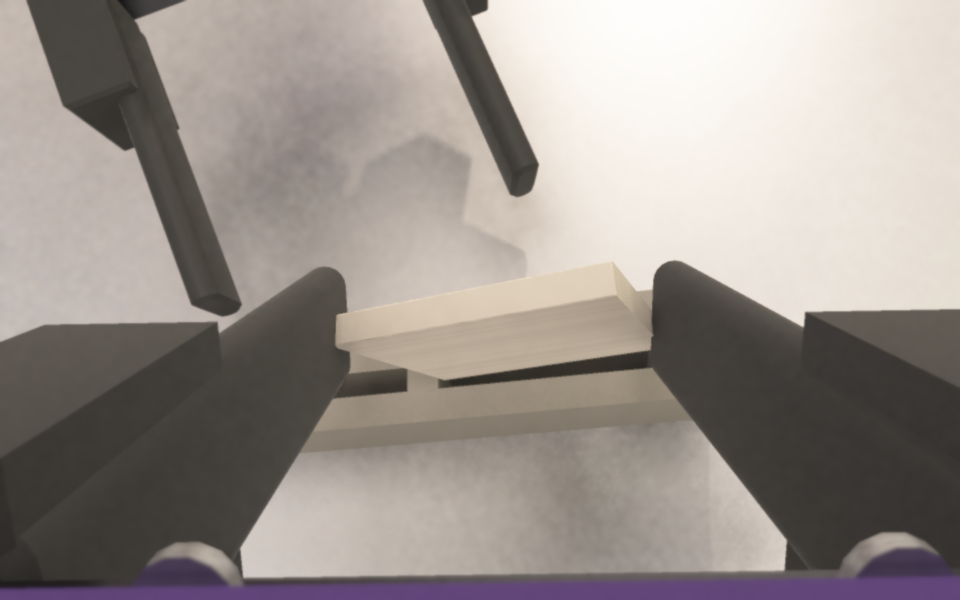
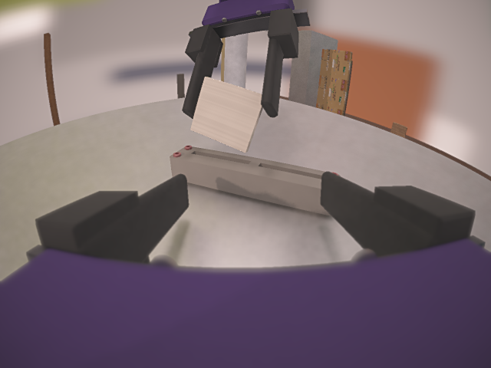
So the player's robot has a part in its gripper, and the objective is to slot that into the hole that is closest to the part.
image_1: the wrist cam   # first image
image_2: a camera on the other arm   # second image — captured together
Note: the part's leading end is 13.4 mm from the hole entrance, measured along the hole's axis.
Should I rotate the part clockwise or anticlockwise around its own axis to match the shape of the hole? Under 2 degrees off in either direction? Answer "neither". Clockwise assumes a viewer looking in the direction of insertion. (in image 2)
neither
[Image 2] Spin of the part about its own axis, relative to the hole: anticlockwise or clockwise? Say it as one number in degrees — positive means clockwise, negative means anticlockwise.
+1.1
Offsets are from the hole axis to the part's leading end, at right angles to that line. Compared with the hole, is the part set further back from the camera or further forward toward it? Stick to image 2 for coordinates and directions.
Further back
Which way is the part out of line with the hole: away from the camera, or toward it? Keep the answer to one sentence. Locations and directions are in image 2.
It is out of line away from the camera.
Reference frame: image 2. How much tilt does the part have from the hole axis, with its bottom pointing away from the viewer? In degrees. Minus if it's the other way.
-2.1
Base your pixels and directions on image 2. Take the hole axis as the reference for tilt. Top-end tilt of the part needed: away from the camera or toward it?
The top end needs tilting 2.1° toward the camera.
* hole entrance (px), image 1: (542, 366)
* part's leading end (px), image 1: (547, 352)
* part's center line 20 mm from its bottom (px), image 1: (515, 335)
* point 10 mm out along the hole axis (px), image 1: (537, 351)
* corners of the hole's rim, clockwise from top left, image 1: (437, 364), (649, 342), (653, 367), (438, 388)
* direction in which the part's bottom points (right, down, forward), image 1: [0.40, 0.23, 0.89]
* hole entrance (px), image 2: (219, 157)
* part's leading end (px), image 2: (217, 140)
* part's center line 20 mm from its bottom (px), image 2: (225, 116)
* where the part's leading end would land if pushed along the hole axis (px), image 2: (218, 155)
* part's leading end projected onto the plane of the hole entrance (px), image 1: (552, 372)
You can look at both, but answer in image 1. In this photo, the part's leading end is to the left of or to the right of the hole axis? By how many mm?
right, 1.9 mm
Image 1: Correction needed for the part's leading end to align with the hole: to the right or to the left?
left
